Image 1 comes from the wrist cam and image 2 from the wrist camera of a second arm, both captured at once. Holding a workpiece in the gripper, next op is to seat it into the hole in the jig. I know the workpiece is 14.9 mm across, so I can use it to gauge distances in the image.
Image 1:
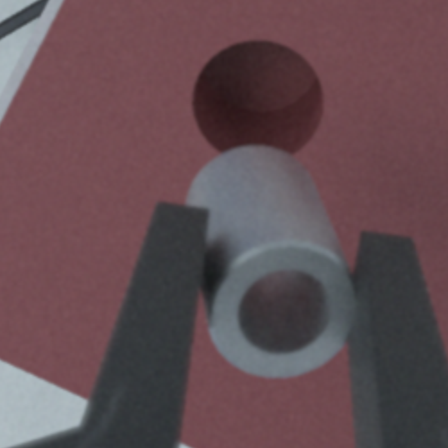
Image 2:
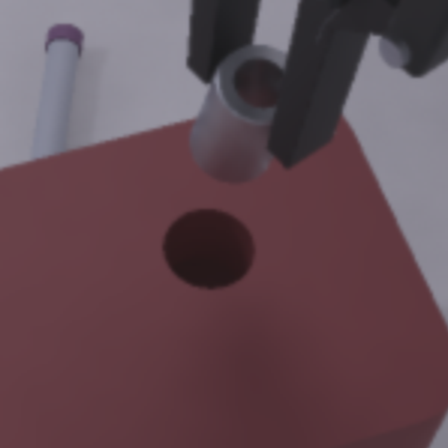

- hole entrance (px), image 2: (208, 248)
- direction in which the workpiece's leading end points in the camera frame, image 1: [-0.18, -0.30, 0.94]
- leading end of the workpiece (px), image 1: (251, 207)
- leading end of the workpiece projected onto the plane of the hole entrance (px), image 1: (259, 95)
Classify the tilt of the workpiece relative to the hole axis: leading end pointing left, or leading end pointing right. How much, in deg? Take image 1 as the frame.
9 degrees left
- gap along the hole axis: 36.6 mm
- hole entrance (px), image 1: (258, 102)
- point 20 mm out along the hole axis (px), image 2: (218, 196)
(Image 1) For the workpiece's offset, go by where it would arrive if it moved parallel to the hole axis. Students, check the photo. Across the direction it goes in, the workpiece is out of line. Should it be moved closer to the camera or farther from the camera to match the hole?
Farther
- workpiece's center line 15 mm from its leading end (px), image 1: (271, 270)
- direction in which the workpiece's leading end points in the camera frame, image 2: [-0.11, 0.38, 0.92]
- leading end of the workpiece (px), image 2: (231, 144)
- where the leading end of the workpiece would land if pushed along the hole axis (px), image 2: (212, 245)
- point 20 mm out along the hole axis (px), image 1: (254, 158)
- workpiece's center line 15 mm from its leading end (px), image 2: (249, 106)
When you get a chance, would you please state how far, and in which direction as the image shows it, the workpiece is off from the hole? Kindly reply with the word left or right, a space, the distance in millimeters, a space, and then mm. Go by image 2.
right 0.7 mm
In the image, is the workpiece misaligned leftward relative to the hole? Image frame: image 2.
No
